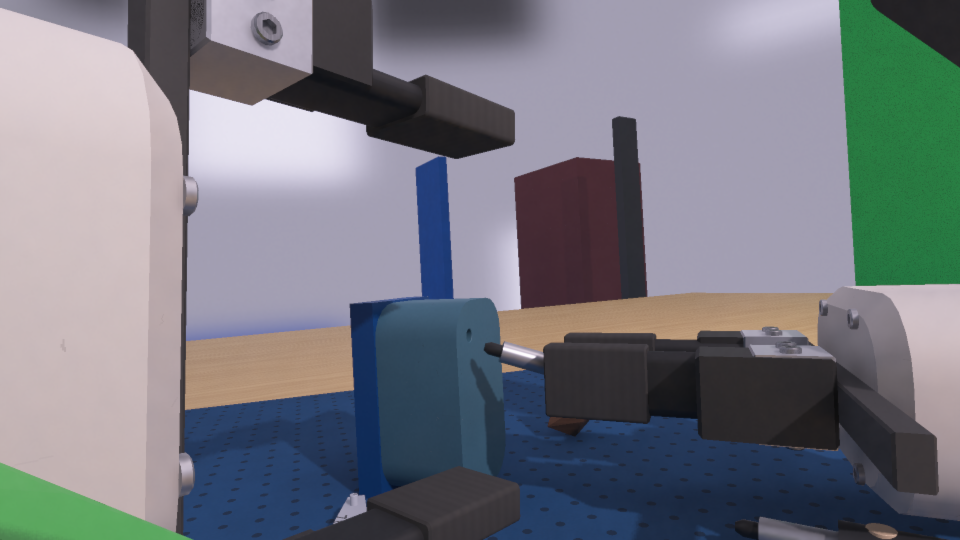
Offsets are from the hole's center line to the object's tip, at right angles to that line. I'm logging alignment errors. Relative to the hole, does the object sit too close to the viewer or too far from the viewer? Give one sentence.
It sits too close to the viewer.

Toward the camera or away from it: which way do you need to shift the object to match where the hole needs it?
Away

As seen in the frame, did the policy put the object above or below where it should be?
Below

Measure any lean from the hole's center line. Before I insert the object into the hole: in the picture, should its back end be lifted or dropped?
Lifted

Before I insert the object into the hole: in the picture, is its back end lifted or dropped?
Dropped

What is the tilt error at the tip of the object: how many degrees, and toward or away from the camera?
26° toward the camera

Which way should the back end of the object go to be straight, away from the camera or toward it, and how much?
Toward the camera, 26 degrees.

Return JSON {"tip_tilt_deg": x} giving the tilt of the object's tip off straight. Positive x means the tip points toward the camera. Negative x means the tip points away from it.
{"tip_tilt_deg": 26}
